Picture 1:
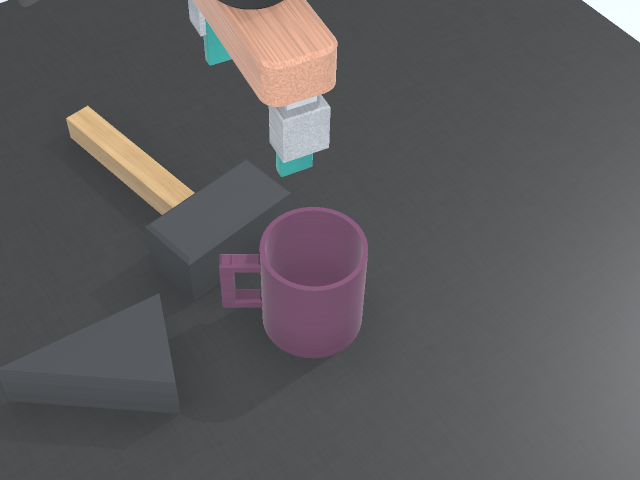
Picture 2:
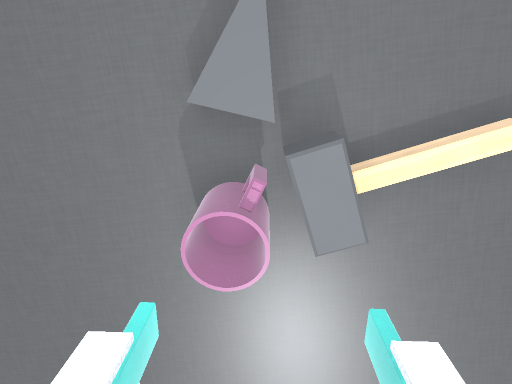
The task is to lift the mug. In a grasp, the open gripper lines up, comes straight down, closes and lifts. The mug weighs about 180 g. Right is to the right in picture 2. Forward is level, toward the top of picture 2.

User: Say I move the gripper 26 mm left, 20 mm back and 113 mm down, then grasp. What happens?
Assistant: It's held firmly, and lifts cleanly.

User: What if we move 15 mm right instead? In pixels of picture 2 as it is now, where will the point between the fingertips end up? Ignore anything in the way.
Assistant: (294, 322)

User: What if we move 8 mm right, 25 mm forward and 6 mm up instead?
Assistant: (279, 283)

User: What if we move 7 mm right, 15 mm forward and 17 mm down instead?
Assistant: (276, 274)
